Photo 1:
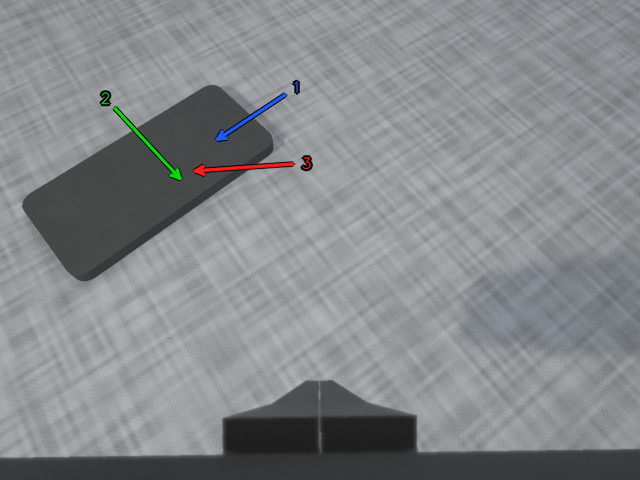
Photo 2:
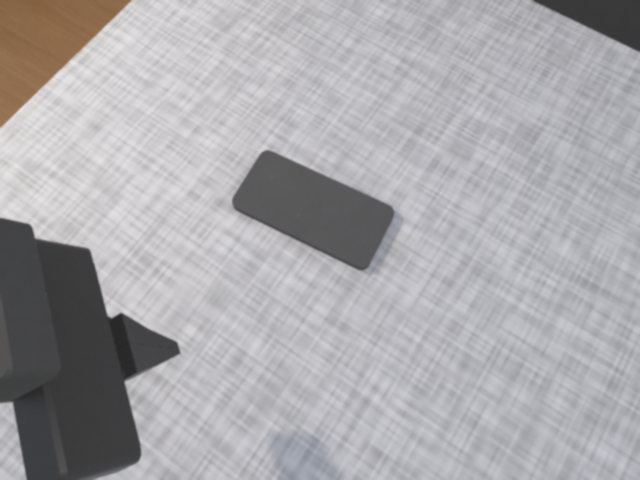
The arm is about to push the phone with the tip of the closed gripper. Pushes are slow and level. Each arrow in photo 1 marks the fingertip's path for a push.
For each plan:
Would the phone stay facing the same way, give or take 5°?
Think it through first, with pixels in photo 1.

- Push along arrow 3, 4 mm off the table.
Center of mass: (154, 173)
Path: (292, 164) to (195, 170)
The line of the push goes through the center of mass.
The fingertip meets that side 53° from head-on, so it slides along it, and the force ends up right of the center of mass.
That turns it counterclockwise.
Answer: No
